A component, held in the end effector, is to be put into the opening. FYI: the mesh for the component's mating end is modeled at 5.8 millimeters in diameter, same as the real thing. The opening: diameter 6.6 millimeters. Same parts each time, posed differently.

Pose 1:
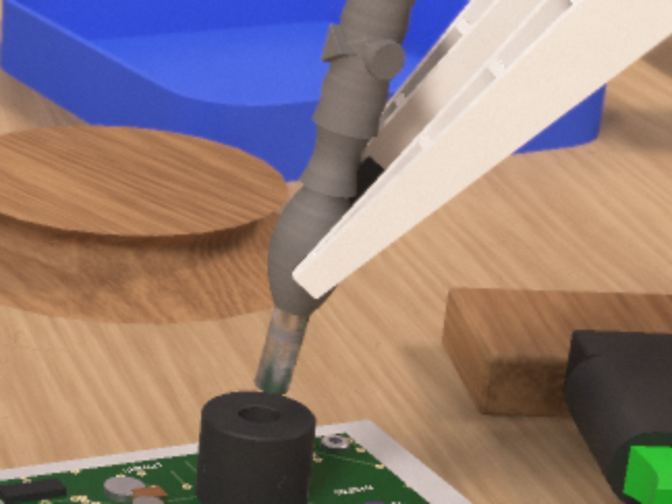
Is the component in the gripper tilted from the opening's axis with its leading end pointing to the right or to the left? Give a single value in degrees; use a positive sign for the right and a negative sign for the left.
-10

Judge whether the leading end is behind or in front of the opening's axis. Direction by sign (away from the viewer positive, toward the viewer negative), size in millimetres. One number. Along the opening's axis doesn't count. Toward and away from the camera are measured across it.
-8.8
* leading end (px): [270, 387]
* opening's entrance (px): [259, 413]

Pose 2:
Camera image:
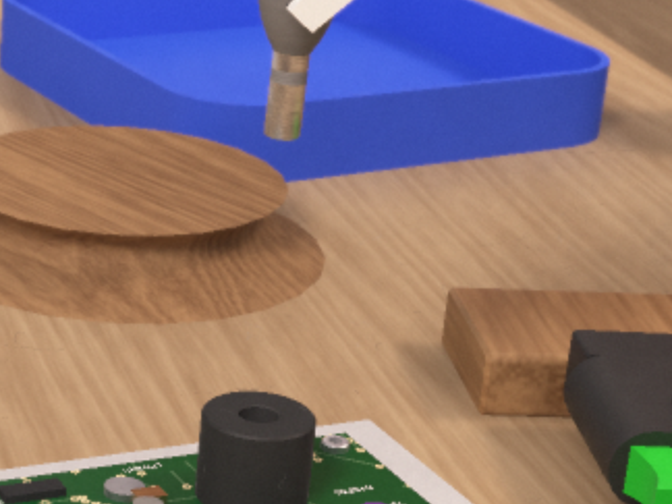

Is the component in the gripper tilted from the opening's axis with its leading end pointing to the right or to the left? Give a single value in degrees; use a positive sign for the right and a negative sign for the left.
-1

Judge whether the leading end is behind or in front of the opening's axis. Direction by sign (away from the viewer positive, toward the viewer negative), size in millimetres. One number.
+2.7
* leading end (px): [281, 134]
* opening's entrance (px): [259, 413]

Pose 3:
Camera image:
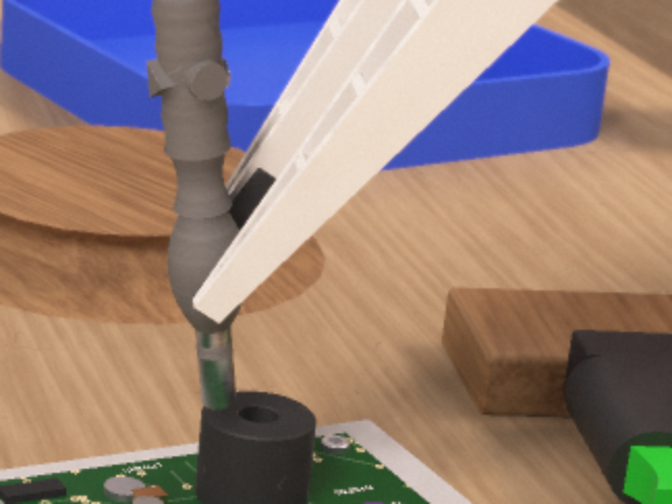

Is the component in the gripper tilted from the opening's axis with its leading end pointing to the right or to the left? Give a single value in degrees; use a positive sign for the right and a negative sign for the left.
+9

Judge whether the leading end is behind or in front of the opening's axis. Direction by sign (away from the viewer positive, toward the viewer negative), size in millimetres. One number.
-5.4
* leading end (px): [219, 401]
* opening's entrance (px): [259, 413]

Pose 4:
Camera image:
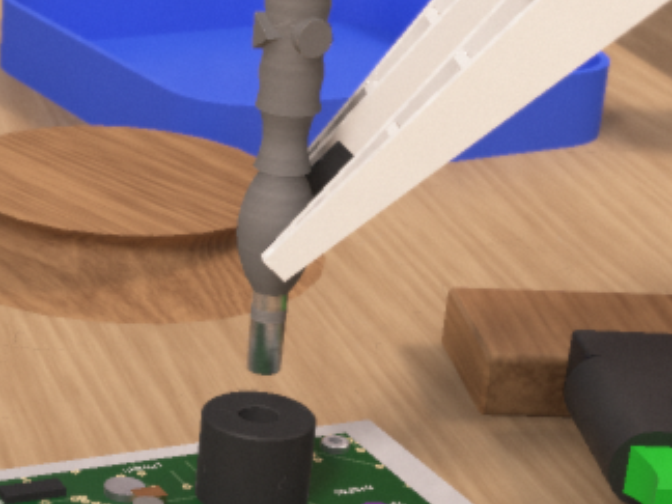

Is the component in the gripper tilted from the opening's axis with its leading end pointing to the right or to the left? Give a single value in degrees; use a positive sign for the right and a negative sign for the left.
0

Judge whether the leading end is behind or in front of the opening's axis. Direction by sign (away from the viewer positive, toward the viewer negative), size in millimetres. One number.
0.0
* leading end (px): [263, 368]
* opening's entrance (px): [259, 413]

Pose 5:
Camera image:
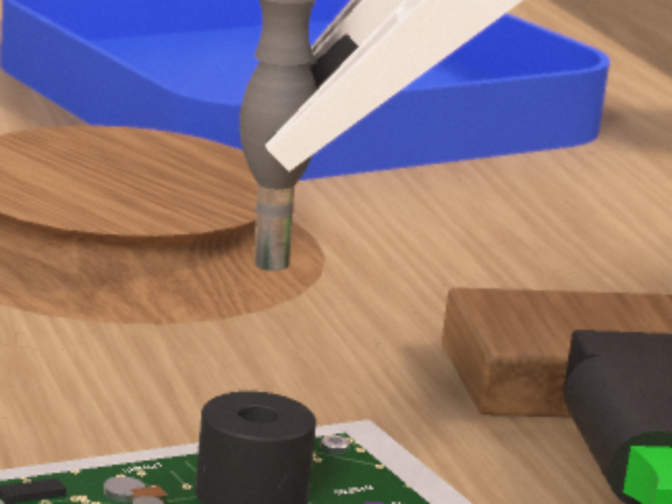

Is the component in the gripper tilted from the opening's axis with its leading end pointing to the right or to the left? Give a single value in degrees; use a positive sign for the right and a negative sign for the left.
+2

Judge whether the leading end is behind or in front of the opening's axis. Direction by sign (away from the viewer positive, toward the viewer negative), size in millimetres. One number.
0.0
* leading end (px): [271, 264]
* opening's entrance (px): [259, 413]

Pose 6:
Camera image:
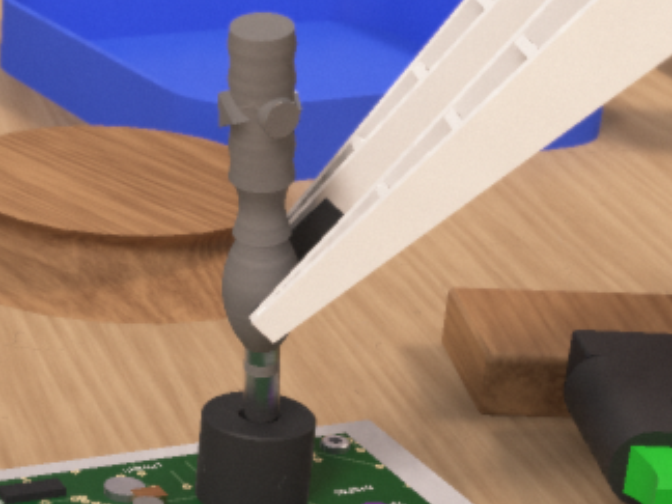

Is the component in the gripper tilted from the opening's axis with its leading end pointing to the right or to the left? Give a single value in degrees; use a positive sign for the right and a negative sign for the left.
+4

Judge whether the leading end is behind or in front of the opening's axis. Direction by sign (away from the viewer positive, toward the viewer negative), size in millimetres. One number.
-3.2
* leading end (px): [261, 412]
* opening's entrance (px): [259, 413]

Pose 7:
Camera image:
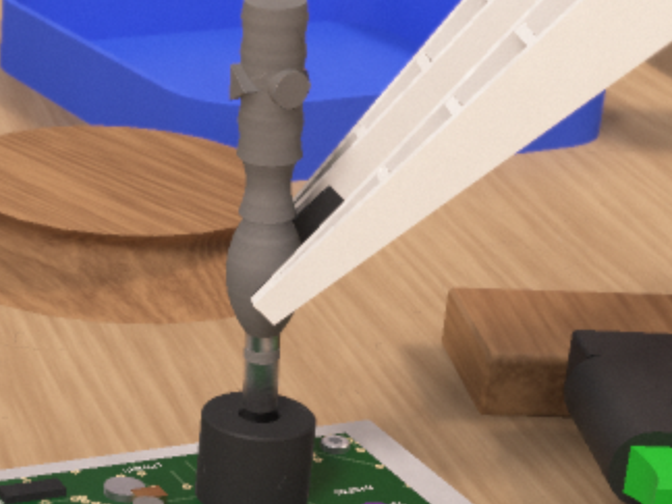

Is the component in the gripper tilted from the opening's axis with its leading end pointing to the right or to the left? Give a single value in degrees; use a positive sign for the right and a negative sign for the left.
+3

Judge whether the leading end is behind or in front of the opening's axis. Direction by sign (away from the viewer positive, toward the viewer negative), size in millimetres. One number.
-0.1
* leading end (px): [259, 405]
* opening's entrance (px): [259, 413]

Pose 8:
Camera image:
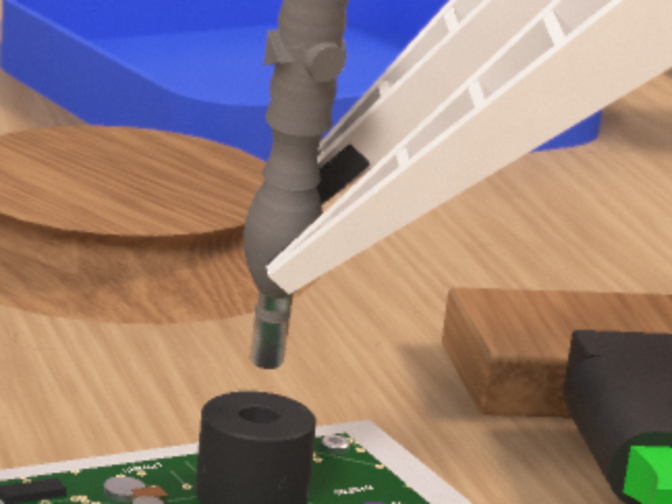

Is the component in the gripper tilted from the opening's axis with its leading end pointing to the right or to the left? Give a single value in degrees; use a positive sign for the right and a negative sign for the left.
-2

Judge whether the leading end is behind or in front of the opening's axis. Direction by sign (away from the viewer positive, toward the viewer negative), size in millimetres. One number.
+2.9
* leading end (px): [266, 359]
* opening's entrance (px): [259, 413]
